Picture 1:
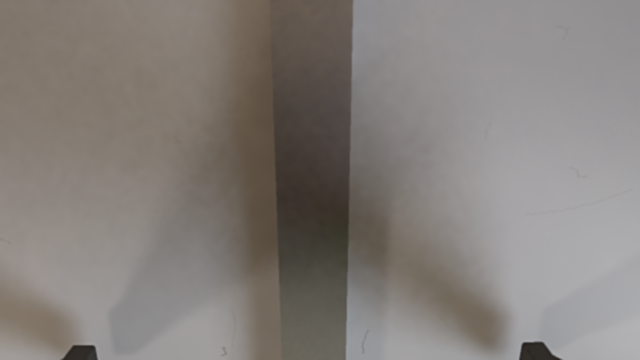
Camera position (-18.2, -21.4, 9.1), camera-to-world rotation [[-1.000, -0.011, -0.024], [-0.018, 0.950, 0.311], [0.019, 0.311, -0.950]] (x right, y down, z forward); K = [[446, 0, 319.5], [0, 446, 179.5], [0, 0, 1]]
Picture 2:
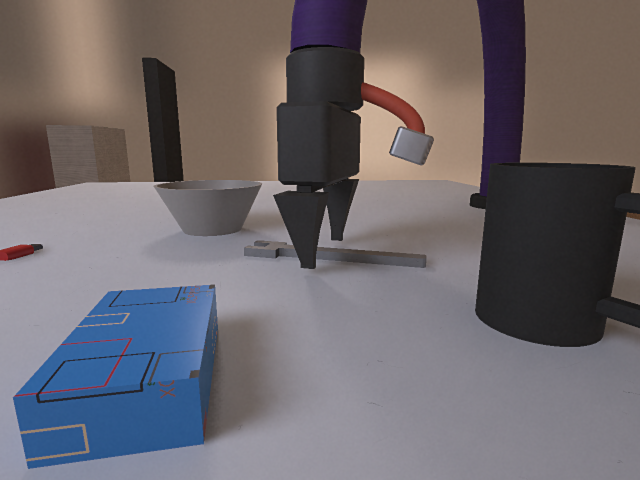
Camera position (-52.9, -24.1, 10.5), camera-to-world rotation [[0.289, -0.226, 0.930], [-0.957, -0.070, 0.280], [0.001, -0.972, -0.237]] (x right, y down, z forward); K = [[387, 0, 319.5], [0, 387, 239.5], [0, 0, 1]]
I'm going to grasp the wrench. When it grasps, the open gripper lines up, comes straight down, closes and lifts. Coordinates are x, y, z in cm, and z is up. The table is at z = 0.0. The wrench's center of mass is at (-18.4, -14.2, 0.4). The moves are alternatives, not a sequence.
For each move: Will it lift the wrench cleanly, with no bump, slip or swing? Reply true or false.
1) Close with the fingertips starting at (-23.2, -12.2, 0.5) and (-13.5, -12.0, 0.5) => true
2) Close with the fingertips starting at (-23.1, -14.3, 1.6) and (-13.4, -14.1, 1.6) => false
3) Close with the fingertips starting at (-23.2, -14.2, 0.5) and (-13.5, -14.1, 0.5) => true
